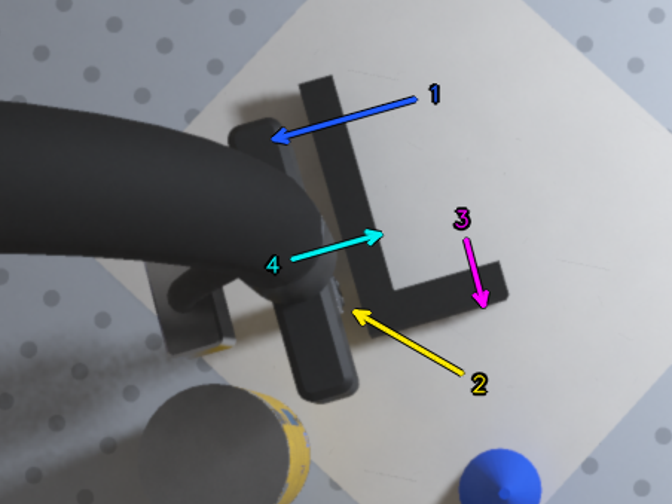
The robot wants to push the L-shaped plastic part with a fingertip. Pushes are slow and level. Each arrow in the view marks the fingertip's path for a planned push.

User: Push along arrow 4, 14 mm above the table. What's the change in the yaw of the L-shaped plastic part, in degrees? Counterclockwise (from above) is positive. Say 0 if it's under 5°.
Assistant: 0
